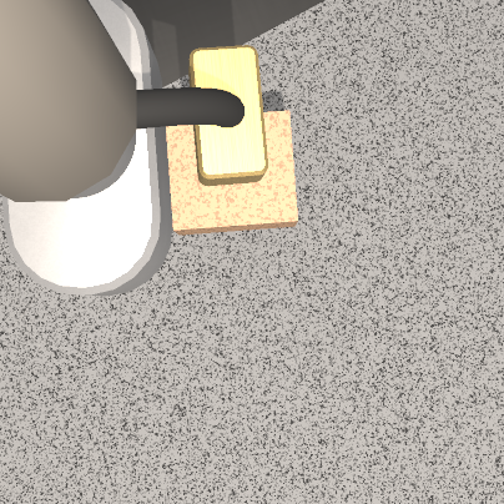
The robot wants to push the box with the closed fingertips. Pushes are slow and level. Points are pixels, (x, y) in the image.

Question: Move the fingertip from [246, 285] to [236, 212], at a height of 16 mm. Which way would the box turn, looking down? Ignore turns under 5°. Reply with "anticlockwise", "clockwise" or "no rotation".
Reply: no rotation
